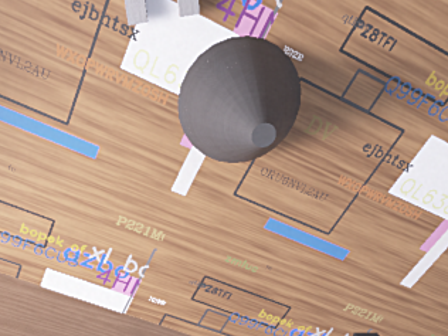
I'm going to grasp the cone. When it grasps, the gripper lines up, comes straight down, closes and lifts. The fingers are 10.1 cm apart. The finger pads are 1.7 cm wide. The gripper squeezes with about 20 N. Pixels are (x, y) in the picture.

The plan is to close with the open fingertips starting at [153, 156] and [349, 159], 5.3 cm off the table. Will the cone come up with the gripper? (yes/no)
no
